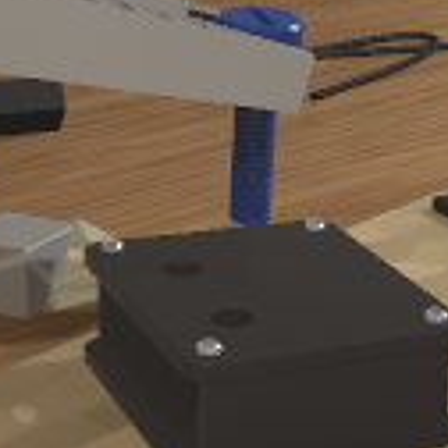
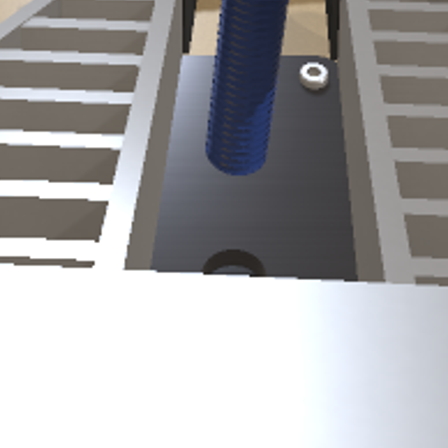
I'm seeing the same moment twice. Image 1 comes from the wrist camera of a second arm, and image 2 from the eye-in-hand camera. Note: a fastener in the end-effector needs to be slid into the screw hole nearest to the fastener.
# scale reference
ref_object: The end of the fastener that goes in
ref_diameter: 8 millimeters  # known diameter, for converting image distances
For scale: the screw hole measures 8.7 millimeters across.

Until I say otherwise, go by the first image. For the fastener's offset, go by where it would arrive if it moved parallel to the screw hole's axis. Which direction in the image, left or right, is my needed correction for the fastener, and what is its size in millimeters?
Left, 2.6 mm
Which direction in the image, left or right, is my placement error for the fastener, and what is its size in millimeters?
Right, 2.6 mm
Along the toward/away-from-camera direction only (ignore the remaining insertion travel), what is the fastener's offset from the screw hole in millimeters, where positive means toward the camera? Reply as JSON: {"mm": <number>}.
{"mm": -1.0}
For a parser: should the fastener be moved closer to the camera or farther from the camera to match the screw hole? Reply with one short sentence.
It should be moved closer to the camera.
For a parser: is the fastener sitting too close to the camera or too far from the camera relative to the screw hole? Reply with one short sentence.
It is too far from the camera.
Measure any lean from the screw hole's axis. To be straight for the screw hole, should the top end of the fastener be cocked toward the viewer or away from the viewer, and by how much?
Away from the viewer, 4.2°
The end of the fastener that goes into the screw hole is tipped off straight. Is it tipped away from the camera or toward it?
away
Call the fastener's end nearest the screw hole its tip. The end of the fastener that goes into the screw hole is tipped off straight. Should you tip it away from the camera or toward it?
toward
